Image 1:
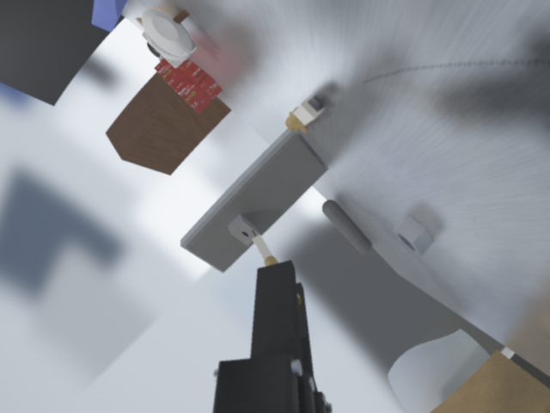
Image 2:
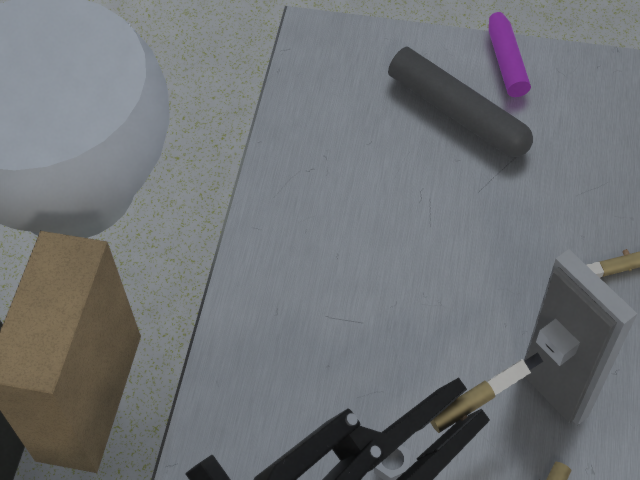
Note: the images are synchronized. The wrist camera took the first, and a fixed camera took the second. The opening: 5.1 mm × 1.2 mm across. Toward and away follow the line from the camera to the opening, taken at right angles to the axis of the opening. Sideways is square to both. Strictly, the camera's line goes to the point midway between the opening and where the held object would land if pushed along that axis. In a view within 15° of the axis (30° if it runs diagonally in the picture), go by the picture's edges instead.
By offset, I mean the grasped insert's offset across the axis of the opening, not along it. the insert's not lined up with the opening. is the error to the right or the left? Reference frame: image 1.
to the right
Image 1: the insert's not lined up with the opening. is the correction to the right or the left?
to the left
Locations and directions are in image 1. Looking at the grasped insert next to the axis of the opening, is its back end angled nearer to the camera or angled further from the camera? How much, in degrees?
4.3 degrees further
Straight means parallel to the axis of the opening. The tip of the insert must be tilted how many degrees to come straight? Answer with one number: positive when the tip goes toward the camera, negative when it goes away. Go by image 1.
-4.3°
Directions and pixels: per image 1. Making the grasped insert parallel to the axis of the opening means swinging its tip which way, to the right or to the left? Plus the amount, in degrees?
1.5 degrees right
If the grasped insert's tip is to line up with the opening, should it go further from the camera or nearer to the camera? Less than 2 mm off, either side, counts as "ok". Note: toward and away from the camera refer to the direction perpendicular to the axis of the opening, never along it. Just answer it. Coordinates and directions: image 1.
ok
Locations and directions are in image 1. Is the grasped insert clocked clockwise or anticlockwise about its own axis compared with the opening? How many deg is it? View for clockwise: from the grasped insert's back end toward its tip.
Unclear from this view: somewhere between 31.0 degrees clockwise and 0.0 degrees. A closer look or another angle would help.
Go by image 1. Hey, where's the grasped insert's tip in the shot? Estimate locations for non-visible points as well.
[253, 232]
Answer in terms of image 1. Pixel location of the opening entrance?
[245, 234]
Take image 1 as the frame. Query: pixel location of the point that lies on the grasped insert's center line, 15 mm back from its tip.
[262, 247]
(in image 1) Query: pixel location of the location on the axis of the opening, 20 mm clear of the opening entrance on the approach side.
[254, 253]
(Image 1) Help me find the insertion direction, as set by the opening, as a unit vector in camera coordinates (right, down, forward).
[-0.33, -0.40, 0.86]
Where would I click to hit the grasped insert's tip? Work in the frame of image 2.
[540, 357]
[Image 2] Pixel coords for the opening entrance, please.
[549, 348]
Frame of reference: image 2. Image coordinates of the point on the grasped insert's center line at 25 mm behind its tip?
[493, 386]
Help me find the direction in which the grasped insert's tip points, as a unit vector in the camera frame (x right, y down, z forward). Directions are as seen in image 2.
[0.84, -0.47, 0.28]
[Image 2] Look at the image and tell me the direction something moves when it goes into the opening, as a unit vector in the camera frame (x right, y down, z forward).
[0.79, -0.52, 0.31]
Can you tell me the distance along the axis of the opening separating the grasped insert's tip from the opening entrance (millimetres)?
3.7
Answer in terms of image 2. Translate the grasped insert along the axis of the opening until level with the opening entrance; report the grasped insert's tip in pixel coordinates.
[546, 352]
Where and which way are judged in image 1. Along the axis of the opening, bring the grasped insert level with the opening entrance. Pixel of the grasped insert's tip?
[251, 229]
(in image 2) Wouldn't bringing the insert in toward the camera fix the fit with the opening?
Yes
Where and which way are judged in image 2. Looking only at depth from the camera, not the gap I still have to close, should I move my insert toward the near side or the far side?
Toward the near side.
